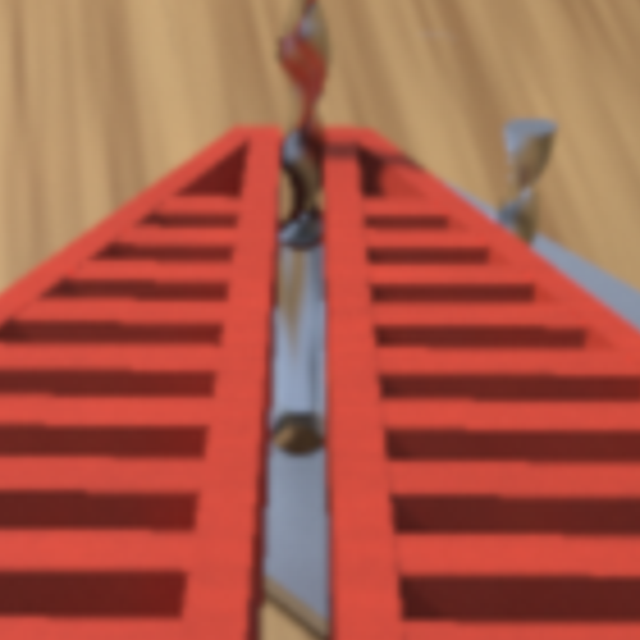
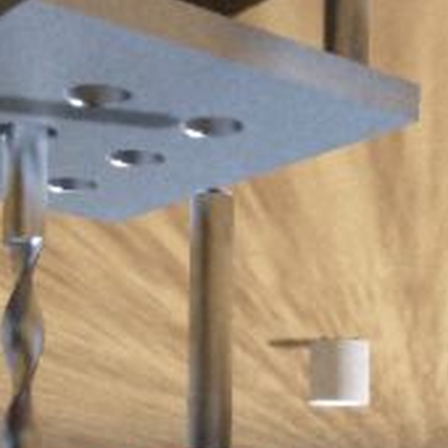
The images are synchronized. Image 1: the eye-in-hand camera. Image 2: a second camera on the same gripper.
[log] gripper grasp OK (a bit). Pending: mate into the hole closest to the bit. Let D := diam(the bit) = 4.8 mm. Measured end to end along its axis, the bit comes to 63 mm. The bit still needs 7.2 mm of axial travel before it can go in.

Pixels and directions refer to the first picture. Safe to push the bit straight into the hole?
Yes. It's lined up and straight, so push it straight in.

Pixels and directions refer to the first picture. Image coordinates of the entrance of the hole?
(300, 431)

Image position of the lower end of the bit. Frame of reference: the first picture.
(300, 396)

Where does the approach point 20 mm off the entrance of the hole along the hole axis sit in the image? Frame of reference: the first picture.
(301, 325)

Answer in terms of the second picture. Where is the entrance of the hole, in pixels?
(212, 127)

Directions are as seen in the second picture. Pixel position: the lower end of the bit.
(212, 193)

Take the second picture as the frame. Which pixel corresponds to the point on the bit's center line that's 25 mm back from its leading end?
(209, 425)

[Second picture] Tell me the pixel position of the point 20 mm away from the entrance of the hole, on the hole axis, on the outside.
(210, 312)

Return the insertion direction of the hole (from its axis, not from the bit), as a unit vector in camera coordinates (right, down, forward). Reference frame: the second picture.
[0.01, -1.00, 0.03]

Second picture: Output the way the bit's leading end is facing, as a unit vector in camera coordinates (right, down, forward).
[0.01, -1.00, 0.03]

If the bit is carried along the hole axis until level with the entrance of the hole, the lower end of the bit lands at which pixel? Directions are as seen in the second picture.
(212, 127)

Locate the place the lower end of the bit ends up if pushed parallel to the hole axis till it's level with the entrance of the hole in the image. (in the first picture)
(300, 431)
